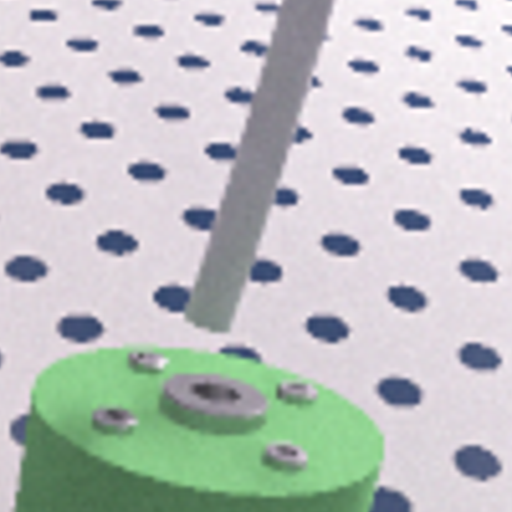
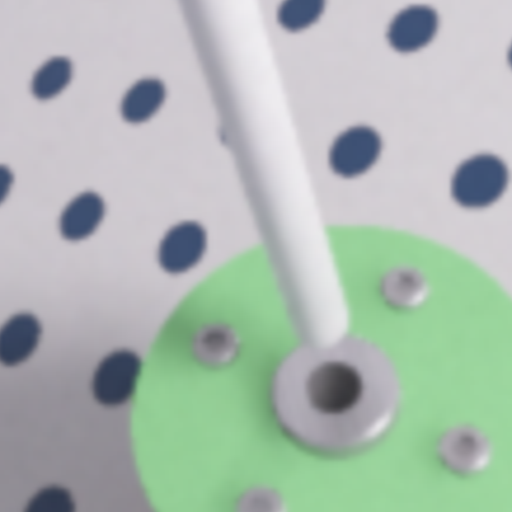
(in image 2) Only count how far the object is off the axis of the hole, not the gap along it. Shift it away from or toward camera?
Toward
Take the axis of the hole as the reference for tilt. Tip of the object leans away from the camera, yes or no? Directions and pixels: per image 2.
Yes
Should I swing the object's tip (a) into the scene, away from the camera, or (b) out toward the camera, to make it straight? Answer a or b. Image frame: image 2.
b
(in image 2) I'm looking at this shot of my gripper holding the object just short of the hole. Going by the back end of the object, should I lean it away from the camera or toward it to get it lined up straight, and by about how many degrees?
Away from the camera, 8.3°
